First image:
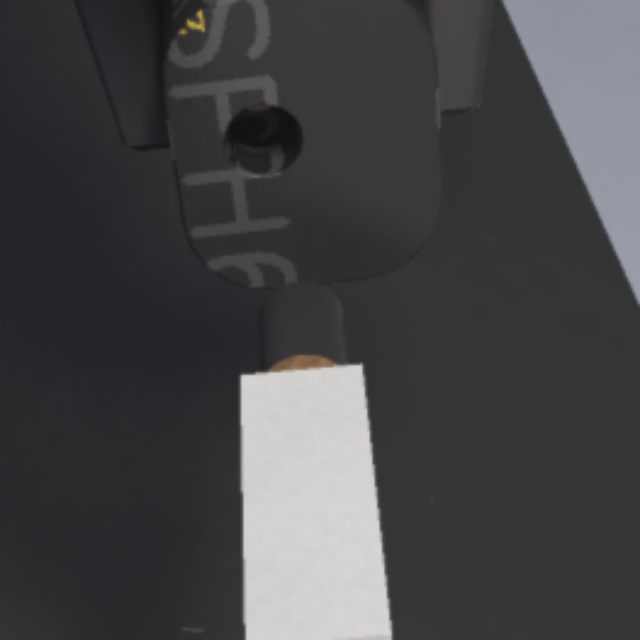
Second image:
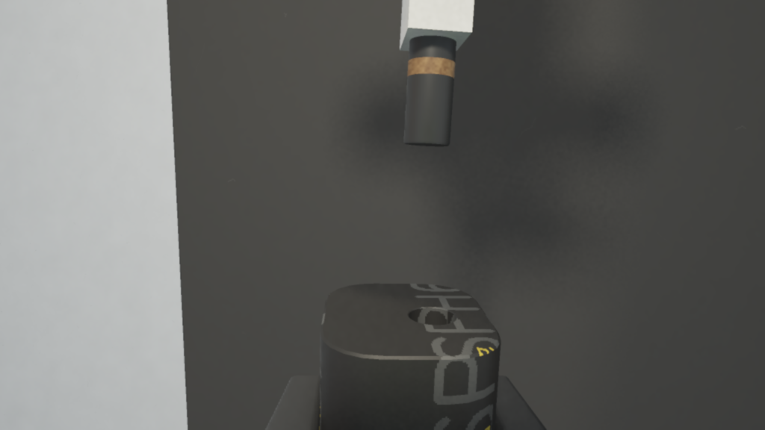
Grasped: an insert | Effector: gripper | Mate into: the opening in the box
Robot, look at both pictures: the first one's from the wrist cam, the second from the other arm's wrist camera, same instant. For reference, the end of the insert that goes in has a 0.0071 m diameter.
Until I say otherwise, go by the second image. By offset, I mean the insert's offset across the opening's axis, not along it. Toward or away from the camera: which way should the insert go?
Toward the camera
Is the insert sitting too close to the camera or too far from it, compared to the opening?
Too far
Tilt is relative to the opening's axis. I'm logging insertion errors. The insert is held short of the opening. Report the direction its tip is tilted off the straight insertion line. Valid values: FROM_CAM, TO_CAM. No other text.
TO_CAM
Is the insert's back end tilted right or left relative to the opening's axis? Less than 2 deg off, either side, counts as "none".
none
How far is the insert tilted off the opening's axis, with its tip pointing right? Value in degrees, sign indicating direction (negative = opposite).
-1
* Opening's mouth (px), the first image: (263,141)
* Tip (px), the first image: (300,314)
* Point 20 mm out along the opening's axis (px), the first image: (274,241)
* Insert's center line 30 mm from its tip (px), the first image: (317,572)
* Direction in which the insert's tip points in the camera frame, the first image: [-0.02, -0.64, 0.77]
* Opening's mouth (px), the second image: (432,315)
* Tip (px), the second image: (426,144)
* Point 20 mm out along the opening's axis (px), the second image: (438,187)
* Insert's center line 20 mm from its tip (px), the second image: (434,11)
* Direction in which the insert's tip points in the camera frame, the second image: [-0.06, 1.00, 0.07]
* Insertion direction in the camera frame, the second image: [-0.03, 0.98, 0.17]
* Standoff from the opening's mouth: 26.1 mm
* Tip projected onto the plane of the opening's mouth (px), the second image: (419,307)
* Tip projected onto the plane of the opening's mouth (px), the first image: (282,174)
